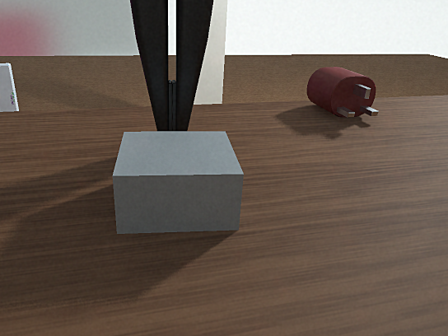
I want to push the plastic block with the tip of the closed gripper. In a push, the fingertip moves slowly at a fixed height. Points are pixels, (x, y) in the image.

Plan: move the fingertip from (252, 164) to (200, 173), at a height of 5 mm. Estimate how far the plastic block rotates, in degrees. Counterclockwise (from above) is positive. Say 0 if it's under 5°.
21
